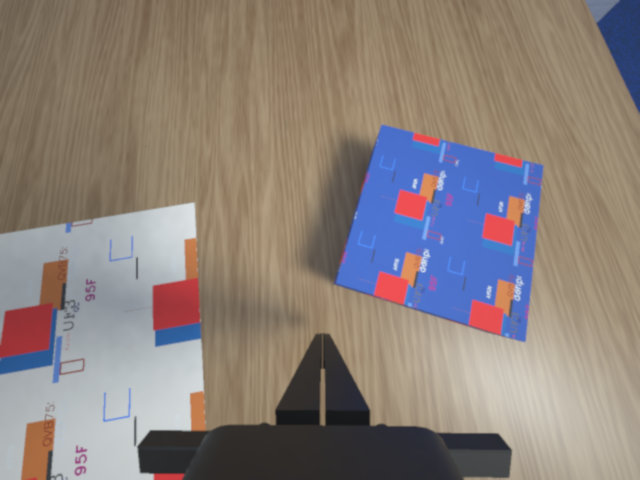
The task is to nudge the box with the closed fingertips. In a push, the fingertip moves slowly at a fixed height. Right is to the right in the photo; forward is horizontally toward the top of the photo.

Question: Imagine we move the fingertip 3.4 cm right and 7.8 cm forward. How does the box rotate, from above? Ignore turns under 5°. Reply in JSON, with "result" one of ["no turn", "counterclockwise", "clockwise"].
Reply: {"result": "clockwise"}

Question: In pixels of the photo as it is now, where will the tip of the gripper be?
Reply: (372, 212)

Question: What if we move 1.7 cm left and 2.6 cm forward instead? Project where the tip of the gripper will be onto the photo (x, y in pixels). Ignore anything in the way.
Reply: (296, 292)

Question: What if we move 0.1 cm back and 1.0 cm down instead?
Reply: (322, 334)
